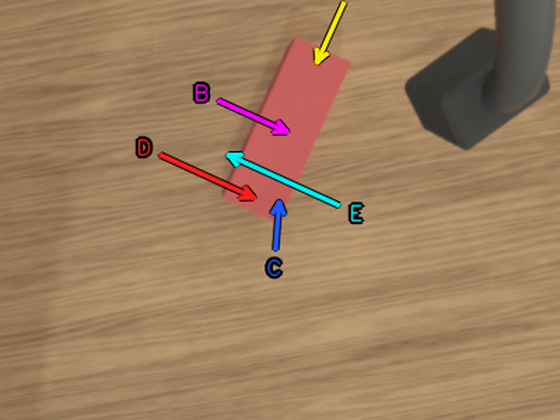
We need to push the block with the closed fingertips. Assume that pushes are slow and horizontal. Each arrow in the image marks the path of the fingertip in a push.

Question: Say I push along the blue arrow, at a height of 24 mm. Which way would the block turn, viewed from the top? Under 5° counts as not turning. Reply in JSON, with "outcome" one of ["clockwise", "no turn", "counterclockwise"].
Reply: {"outcome": "no turn"}
